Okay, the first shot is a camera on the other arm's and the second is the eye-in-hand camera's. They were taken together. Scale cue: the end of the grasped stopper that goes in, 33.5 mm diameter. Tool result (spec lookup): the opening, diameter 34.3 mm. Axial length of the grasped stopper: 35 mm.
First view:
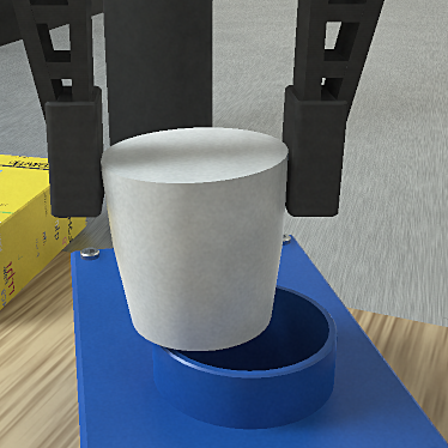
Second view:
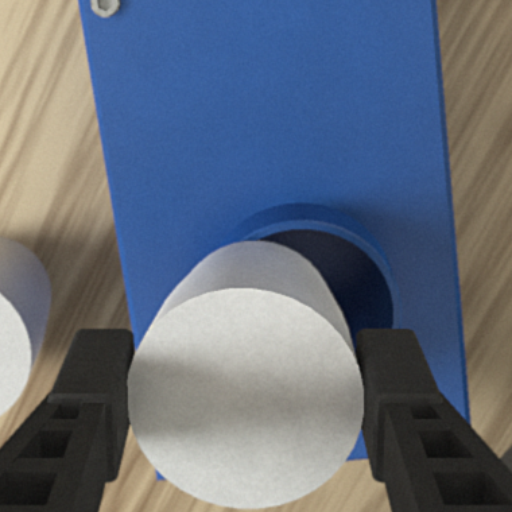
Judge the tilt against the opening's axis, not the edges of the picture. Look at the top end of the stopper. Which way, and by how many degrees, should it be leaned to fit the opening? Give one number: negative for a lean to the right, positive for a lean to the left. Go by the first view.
-2°
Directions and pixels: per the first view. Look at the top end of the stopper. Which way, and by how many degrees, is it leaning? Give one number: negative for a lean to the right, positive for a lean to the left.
+2°
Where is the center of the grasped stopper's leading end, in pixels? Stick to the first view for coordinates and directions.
(201, 313)
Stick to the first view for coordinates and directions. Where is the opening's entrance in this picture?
(243, 322)
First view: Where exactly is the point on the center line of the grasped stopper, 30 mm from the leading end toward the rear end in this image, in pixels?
(194, 175)
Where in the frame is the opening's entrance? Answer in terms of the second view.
(301, 316)
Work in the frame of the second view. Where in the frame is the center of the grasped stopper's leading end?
(255, 314)
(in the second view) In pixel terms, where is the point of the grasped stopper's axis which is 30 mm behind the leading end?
(246, 387)
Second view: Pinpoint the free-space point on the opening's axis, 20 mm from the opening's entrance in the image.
(306, 363)
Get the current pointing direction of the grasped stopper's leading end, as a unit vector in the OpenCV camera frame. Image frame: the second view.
[0.06, -0.21, 0.98]
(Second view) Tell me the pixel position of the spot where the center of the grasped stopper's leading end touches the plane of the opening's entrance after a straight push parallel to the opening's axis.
(255, 310)
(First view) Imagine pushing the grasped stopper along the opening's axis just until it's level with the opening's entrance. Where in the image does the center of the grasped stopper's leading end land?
(201, 320)
